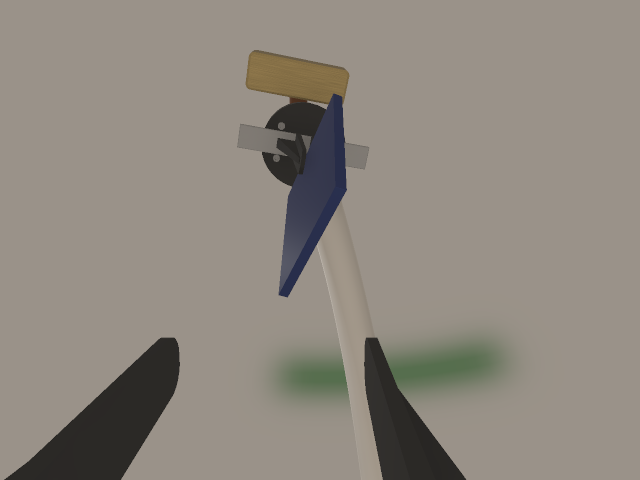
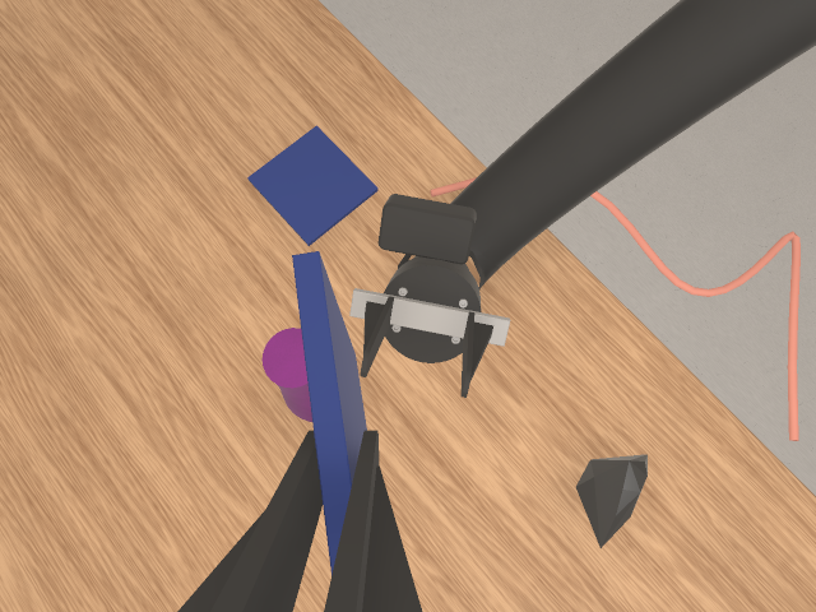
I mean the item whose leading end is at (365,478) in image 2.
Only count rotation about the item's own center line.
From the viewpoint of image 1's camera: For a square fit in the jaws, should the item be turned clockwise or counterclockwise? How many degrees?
10.0 degrees counterclockwise
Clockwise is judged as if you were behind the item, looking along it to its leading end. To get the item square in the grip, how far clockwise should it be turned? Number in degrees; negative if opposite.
10.0
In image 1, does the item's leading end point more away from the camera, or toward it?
toward
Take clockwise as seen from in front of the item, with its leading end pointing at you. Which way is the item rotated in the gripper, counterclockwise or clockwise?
clockwise
